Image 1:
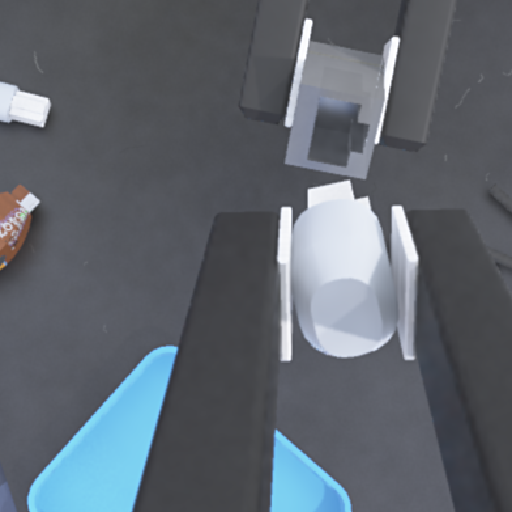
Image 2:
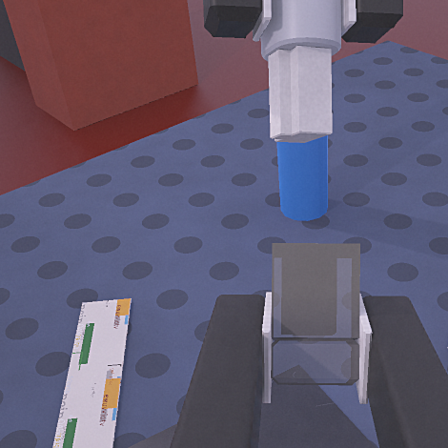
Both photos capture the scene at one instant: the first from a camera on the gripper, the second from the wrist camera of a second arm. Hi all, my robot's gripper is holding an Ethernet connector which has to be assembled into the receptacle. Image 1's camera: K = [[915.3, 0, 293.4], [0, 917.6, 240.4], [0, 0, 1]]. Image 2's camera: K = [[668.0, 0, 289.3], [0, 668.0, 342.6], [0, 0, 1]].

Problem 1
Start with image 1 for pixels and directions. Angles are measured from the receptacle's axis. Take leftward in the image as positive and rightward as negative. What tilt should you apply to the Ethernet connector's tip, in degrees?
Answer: -3°
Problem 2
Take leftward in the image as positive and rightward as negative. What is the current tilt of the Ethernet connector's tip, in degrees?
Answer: 3°
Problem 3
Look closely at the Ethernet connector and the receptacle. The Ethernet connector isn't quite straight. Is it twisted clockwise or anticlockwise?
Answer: anticlockwise
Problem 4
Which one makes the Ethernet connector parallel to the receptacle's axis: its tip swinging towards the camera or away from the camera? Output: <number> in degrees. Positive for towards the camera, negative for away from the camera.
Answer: 10
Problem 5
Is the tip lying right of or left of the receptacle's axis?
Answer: right
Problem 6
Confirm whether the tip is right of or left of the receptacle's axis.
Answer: right
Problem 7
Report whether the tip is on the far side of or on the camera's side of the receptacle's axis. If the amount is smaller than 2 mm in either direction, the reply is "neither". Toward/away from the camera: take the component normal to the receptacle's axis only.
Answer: far side
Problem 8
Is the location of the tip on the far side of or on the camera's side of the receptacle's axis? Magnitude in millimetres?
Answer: 4.8 mm to the far side
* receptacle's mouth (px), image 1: [333, 132]
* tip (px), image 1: [336, 218]
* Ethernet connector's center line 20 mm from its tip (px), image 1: [341, 266]
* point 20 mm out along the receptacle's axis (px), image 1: [328, 184]
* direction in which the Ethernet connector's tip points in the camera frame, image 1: [0.01, -0.35, 0.94]
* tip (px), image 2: [302, 138]
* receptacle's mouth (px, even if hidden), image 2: [314, 251]
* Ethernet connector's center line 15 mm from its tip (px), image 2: [300, 54]
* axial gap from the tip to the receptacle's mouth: 22.2 mm
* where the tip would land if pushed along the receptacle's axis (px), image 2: [301, 255]
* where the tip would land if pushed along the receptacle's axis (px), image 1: [341, 158]
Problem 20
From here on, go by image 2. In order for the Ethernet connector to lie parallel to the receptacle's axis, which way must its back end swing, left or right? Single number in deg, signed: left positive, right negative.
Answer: -2
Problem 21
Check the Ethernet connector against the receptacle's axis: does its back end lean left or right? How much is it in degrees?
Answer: 2° left
